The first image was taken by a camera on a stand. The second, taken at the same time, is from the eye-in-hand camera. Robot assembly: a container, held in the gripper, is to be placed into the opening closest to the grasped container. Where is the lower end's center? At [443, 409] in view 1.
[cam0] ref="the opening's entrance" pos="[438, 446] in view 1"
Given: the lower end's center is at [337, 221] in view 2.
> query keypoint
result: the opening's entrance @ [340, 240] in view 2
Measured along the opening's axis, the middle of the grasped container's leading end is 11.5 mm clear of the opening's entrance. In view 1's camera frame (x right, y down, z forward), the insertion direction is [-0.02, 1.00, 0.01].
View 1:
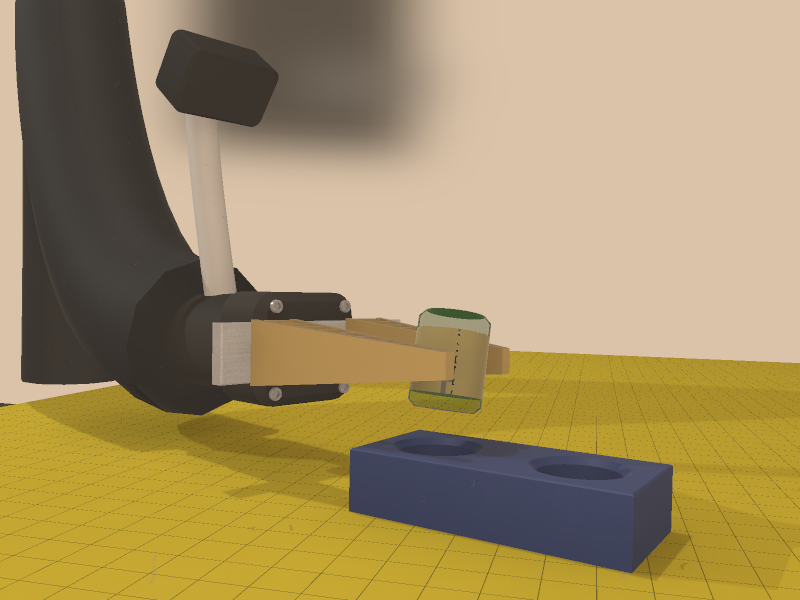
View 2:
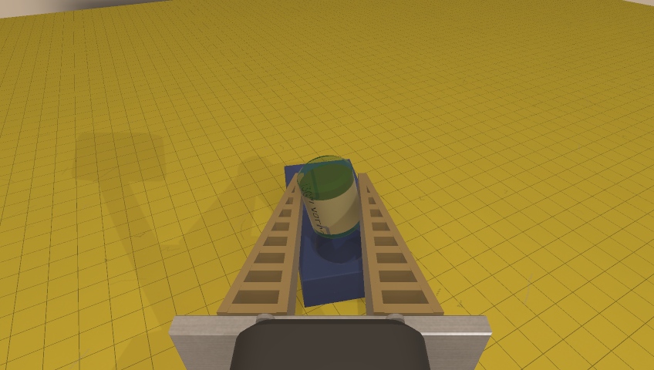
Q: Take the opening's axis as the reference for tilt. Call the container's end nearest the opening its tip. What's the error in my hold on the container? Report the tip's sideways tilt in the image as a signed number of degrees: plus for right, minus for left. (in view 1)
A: -6°
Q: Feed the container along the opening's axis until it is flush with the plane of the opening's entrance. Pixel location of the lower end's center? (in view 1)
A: [442, 445]
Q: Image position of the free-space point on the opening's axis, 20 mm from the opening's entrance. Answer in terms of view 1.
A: [439, 383]
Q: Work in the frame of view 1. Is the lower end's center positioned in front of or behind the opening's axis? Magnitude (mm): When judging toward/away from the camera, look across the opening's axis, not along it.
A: 0.7 mm behind
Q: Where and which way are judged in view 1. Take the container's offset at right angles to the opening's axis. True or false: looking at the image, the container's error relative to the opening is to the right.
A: True
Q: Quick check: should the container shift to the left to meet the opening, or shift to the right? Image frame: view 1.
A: It should shift to the left.
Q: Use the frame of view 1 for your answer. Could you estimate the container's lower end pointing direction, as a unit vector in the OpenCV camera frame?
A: [-0.14, 0.98, -0.15]
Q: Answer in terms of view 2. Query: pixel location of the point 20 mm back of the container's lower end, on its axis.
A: [328, 189]
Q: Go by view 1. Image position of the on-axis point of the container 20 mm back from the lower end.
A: [451, 347]
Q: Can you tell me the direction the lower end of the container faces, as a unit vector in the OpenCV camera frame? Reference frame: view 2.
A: [0.20, 0.76, 0.62]
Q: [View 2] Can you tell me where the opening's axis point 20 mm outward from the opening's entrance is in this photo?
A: [341, 208]
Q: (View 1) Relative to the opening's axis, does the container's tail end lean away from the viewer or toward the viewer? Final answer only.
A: Away
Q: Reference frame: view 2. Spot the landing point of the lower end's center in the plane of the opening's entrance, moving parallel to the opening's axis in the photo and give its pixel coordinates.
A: [337, 239]
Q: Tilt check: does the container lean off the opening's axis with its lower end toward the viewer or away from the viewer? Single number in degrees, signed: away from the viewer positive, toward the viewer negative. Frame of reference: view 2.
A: 2
